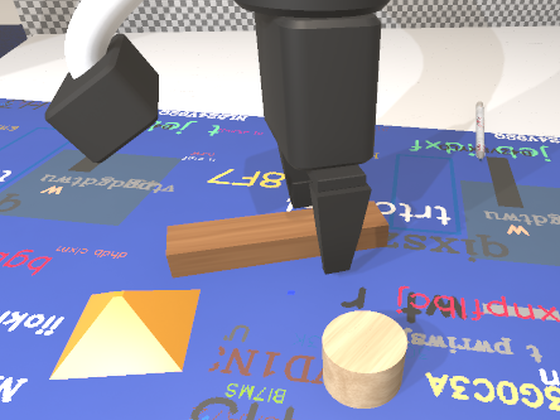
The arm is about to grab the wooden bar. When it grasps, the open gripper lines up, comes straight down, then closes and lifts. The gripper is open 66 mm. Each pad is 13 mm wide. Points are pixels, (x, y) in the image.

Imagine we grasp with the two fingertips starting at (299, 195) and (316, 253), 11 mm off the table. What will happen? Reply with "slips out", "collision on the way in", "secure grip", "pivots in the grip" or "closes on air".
secure grip
